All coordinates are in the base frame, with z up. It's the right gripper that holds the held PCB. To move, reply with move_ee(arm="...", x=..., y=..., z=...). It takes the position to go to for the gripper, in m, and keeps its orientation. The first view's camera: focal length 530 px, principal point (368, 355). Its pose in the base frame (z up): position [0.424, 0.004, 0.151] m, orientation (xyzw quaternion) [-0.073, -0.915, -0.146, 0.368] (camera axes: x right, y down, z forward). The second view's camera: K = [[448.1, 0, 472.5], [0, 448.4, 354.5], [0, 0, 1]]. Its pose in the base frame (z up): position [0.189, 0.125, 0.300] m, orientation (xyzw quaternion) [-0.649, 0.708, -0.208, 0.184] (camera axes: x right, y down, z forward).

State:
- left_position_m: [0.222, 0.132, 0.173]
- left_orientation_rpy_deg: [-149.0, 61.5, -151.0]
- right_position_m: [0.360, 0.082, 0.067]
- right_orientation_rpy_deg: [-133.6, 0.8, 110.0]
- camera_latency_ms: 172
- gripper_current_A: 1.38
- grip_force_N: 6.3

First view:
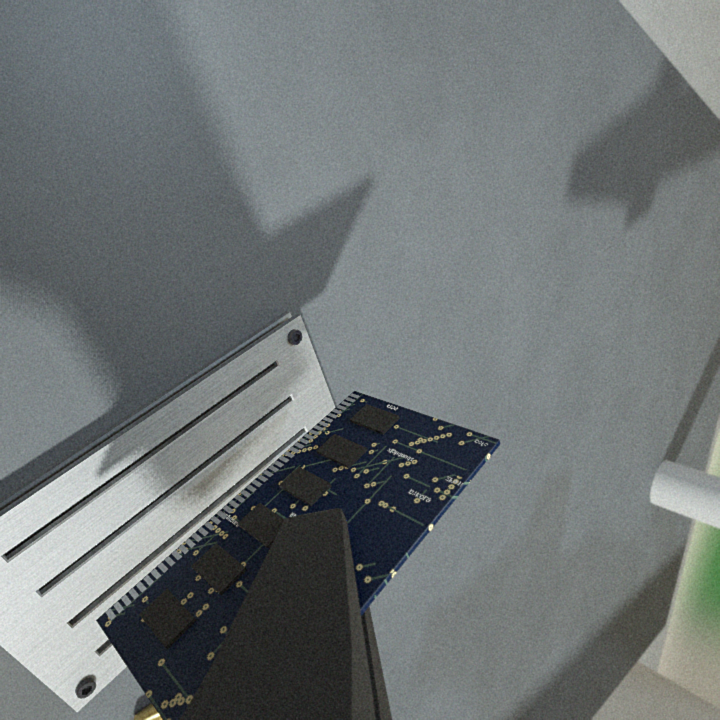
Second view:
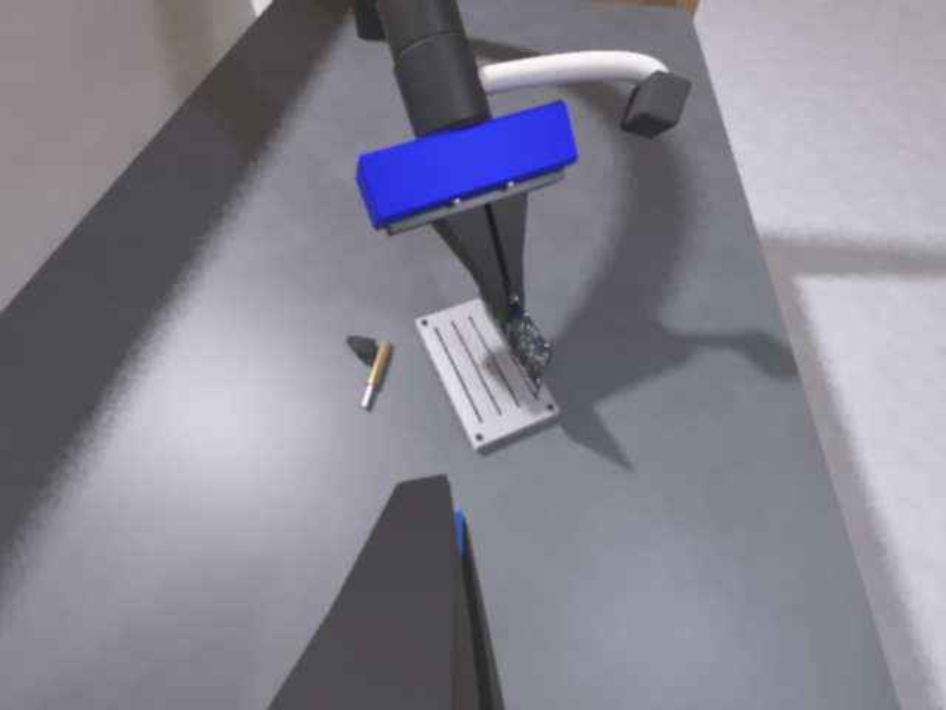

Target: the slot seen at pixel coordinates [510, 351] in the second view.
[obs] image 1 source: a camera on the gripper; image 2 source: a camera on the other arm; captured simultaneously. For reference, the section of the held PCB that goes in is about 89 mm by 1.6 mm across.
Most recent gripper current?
1.38 A
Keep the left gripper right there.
move_ee(arm="left", x=0.222, y=0.132, z=0.173)
